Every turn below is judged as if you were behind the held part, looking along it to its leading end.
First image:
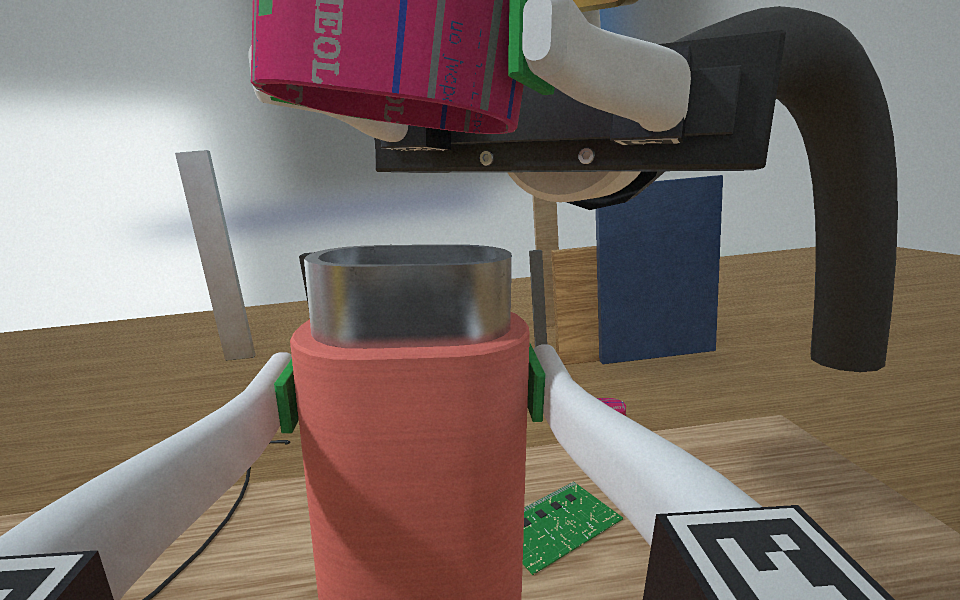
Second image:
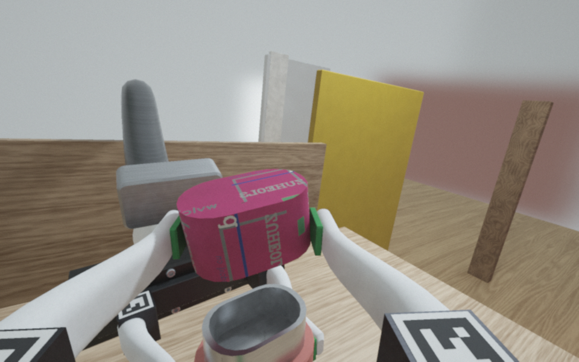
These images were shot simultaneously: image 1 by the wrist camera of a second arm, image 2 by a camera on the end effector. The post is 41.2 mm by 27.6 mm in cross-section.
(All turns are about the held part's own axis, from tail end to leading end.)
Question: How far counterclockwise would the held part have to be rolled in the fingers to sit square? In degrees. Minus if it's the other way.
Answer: -17.1

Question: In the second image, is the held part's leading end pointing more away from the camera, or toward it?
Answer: Away

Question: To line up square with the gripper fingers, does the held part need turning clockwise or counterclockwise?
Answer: Clockwise
